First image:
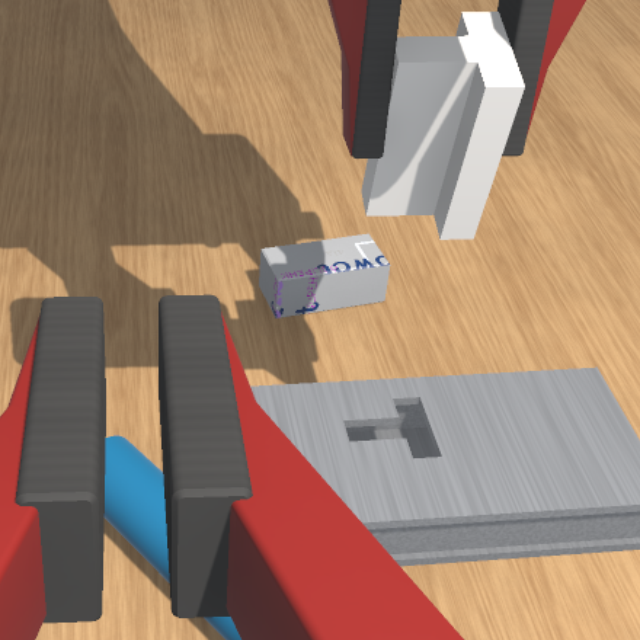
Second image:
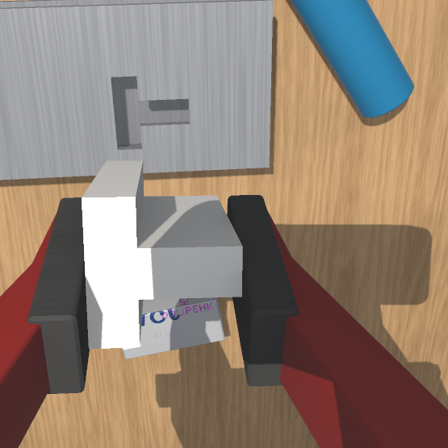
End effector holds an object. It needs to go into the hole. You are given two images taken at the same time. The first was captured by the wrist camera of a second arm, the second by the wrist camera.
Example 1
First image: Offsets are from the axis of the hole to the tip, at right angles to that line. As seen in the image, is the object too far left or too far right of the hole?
Too far left
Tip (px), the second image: (162, 214)
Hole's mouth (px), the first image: (388, 428)
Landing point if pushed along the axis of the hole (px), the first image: (376, 425)

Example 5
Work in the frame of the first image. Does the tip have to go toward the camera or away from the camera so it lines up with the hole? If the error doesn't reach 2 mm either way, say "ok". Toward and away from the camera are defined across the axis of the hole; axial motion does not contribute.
ok

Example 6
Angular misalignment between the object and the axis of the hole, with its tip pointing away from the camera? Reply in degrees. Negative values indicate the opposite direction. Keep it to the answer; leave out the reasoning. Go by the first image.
13

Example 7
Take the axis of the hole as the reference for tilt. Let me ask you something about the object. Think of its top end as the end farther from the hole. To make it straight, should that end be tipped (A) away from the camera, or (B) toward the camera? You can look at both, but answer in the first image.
A
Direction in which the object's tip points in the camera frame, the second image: [-0.08, -0.23, 0.97]
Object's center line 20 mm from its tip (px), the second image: (163, 235)
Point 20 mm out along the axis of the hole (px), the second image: (151, 132)
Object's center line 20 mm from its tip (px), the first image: (430, 138)
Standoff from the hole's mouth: 72.8 mm
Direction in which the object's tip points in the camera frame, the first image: [-0.03, 0.59, 0.81]
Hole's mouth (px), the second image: (151, 113)

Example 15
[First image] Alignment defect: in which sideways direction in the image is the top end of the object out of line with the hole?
Right

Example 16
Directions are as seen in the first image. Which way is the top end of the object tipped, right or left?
It's tipped right.
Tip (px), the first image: (413, 202)
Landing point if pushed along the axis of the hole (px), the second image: (161, 116)
